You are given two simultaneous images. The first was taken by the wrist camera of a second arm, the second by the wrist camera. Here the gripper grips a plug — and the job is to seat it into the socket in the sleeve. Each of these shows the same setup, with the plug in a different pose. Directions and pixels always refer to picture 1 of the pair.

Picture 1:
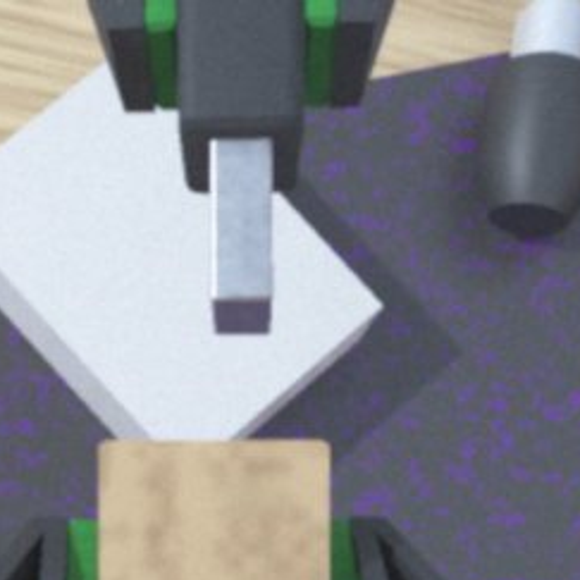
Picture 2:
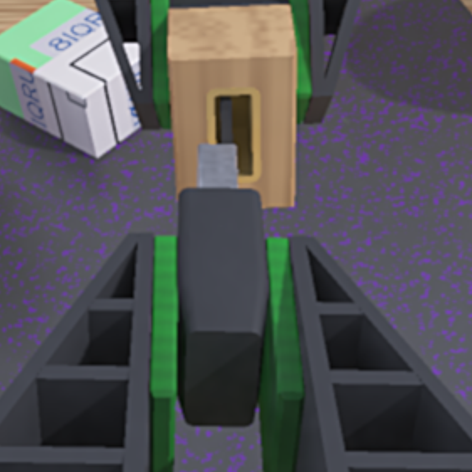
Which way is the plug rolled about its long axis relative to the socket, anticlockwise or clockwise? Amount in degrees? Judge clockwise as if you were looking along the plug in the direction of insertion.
4 degrees clockwise
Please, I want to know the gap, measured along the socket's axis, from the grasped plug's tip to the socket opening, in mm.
11

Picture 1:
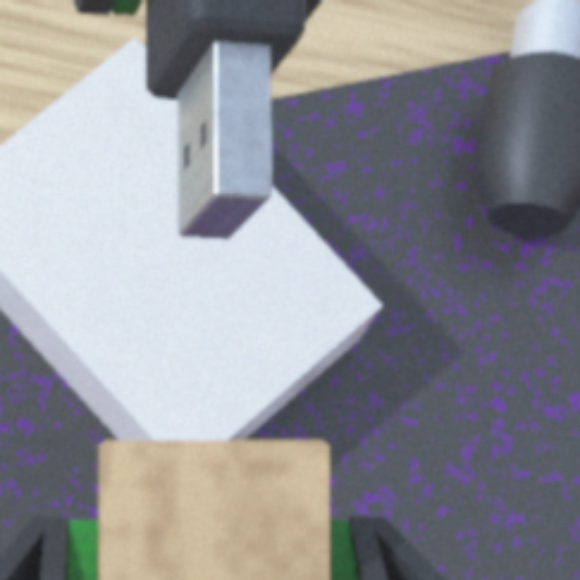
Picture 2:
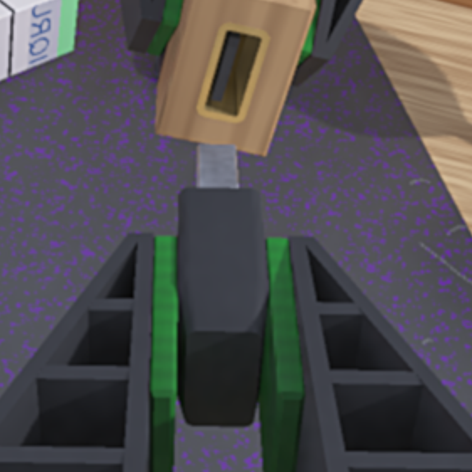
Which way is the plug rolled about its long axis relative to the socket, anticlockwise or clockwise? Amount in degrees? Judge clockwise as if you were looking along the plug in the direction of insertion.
12 degrees anticlockwise
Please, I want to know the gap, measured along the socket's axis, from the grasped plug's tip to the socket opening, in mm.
20
